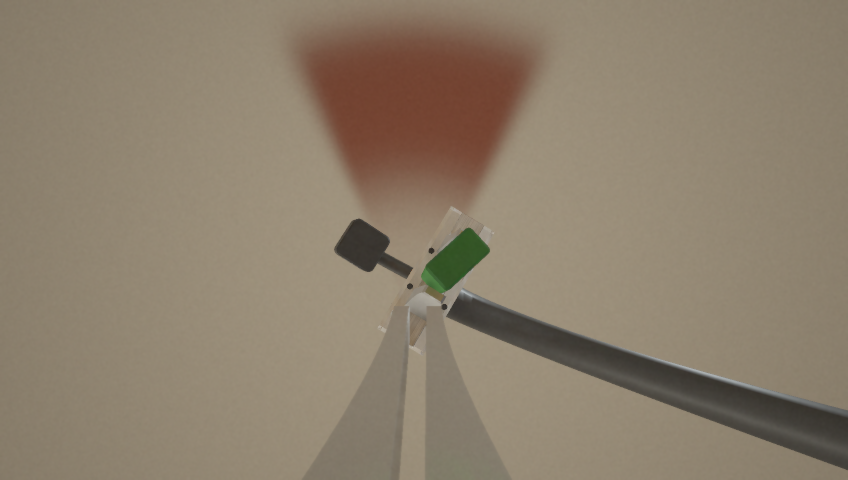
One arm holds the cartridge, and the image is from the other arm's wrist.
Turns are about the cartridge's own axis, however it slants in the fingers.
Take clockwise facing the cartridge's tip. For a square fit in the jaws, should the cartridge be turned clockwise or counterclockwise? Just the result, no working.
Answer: Counterclockwise
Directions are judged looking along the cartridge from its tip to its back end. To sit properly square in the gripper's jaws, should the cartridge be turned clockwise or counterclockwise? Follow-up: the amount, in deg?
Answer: Counterclockwise, 17°
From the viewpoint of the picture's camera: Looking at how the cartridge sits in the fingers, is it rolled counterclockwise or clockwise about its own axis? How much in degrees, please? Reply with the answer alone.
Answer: Clockwise, 17°
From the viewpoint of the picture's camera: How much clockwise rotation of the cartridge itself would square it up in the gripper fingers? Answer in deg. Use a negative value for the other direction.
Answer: -17
